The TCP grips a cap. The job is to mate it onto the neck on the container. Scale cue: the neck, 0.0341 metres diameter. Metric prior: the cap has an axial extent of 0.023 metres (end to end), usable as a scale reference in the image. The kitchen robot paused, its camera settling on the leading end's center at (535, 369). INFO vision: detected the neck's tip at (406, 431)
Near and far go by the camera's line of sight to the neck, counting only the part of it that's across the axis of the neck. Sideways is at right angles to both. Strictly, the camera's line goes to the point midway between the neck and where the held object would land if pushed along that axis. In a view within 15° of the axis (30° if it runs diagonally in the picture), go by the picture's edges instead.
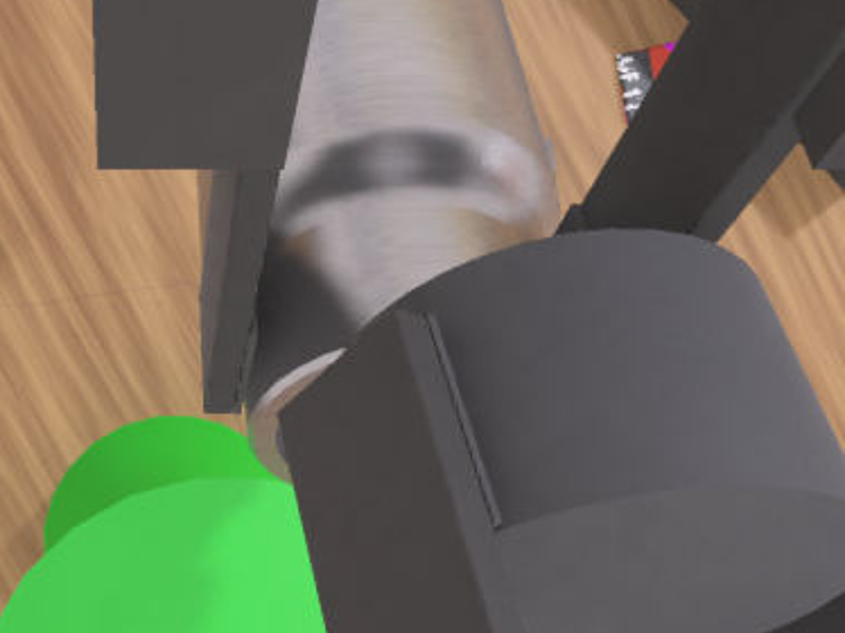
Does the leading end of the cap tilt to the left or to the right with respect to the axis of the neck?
Left

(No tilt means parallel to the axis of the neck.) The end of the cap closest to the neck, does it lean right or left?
It leans left.

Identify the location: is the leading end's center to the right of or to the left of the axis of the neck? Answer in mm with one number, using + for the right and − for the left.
13

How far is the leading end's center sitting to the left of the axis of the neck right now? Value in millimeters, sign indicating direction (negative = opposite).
-13

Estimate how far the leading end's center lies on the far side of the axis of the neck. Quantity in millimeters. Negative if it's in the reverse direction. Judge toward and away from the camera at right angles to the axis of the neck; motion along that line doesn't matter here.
-12

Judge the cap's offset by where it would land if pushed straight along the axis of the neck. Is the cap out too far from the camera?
No

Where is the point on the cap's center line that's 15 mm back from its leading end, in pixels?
(581, 513)

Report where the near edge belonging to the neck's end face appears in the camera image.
(381, 348)

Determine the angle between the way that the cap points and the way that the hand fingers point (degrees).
5

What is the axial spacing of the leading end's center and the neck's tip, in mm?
3

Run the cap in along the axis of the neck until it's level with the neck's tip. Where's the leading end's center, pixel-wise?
(528, 342)

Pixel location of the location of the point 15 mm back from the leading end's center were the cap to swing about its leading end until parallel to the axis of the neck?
(571, 514)
